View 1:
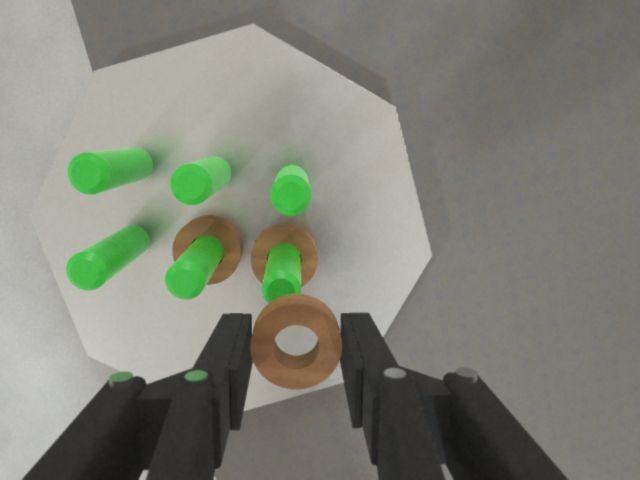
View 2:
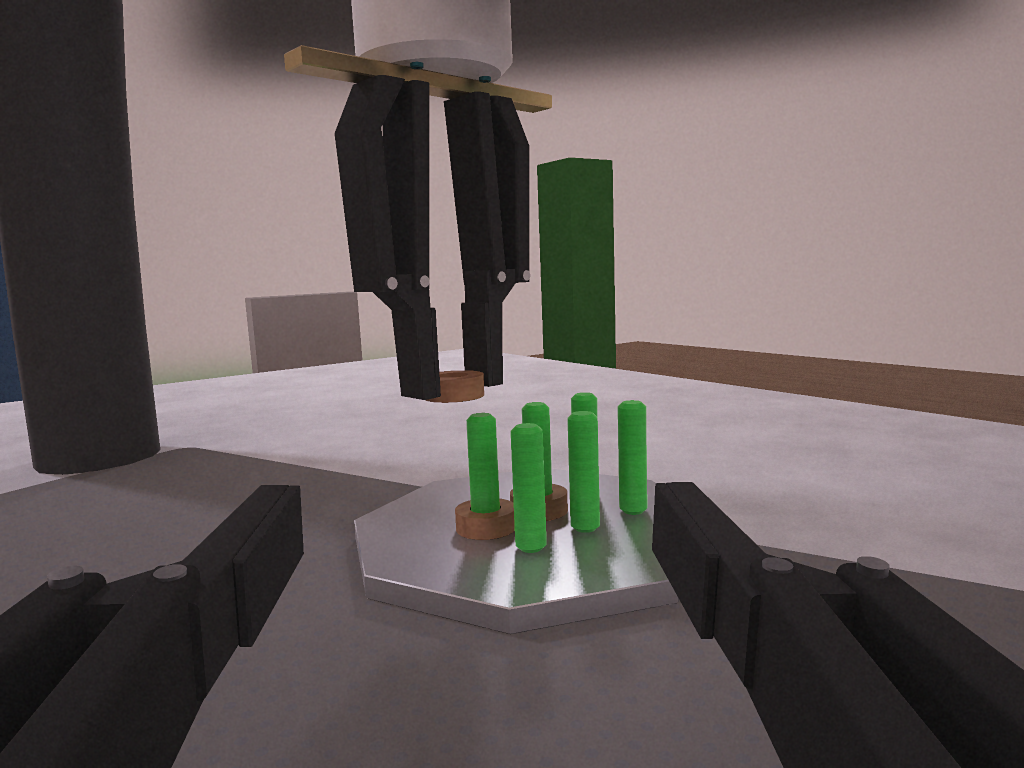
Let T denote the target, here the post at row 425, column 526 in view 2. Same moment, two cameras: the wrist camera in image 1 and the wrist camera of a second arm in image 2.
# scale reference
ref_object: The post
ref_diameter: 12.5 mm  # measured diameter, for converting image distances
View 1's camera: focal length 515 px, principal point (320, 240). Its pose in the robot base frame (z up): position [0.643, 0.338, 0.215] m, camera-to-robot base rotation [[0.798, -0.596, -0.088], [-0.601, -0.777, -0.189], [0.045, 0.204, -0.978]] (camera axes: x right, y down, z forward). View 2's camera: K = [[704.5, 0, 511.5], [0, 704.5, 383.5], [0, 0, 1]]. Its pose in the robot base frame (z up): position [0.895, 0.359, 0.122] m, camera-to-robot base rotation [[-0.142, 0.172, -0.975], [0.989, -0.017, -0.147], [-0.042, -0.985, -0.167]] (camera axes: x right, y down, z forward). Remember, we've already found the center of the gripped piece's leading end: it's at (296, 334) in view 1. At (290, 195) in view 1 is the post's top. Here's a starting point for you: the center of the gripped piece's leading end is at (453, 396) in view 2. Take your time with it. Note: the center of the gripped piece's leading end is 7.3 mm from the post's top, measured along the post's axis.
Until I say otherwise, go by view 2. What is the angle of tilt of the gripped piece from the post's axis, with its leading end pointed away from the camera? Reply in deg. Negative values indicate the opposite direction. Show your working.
If it were straight, the gripped piece would be seen about 80° from end-on
It's seen about 80° from end-on
Its tail end leans 80 - 80 = 0°
Answer: 0

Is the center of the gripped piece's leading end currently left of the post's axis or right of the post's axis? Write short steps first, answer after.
Leading end at (453, 396), post at (526, 425)
Gap along the axis ≈ 7.3 mm
Pushed straight on, it lands at (454, 413)
Its miss has a component of 70.8 px left
Scale that way ≈ 2.45 px/mm
Offset = 70.8 / 2.45 = 28.9 mm
Answer: left

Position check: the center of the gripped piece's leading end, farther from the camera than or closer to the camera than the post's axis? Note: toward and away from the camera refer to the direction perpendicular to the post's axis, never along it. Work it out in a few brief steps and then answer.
Leading end at (453, 396), post at (526, 425)
Gap along the axis ≈ 7.3 mm
Pushed straight on, it lands at (454, 413)
Its miss has a component of 15.7 px farther from the camera
Scale that way ≈ 0.53 px/mm
Offset = 15.7 / 0.53 = 29.6 mm
Answer: farther
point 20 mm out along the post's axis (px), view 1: (290, 205)
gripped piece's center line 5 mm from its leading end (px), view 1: (296, 341)
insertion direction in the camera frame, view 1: [-0.04, -0.20, 0.98]
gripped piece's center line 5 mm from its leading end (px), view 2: (453, 385)
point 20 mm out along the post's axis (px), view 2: (524, 374)
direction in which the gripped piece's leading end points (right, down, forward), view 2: [0.04, 0.99, 0.17]
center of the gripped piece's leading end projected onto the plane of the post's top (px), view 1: (296, 326)
